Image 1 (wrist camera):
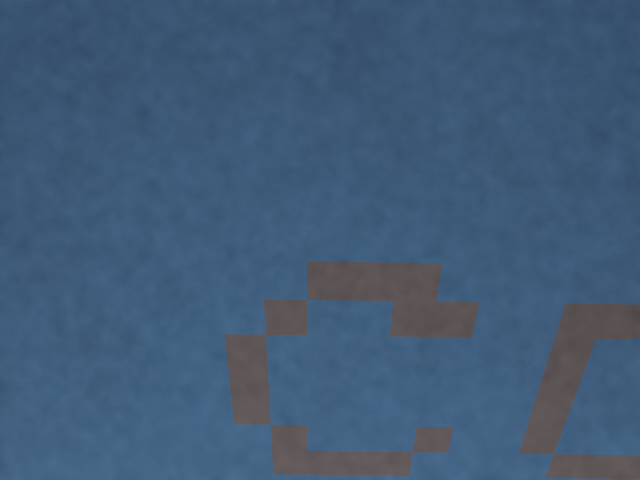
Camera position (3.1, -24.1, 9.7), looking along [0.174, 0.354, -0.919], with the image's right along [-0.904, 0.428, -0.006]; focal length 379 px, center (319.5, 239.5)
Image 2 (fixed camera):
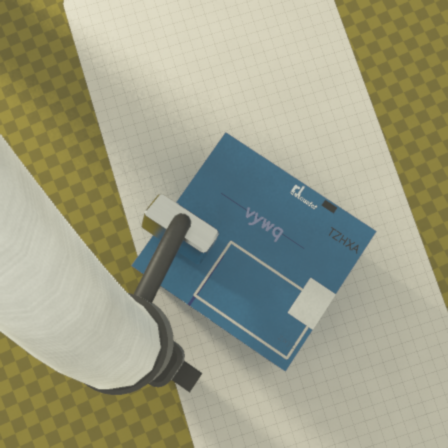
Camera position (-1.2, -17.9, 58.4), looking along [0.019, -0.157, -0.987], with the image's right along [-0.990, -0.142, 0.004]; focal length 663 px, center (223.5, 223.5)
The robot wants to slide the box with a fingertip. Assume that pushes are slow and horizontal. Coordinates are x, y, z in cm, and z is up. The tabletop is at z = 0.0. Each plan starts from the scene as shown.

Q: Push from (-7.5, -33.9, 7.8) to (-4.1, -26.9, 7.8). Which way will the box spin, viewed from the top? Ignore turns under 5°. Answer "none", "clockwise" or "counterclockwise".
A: none

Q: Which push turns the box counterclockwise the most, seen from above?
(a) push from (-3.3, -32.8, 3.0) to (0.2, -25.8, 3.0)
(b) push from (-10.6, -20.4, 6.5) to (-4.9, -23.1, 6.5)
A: (a)

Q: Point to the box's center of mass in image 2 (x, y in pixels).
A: (251, 255)

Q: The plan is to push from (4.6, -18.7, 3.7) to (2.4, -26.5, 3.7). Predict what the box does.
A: It slides, and turns clockwise by about 30° (seen from above).

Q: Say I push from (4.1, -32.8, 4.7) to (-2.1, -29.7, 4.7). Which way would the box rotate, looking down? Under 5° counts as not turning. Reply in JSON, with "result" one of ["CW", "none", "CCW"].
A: {"result": "CW"}

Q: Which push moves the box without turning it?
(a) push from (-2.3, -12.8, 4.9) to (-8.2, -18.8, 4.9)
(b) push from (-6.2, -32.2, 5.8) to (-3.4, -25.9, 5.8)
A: (b)
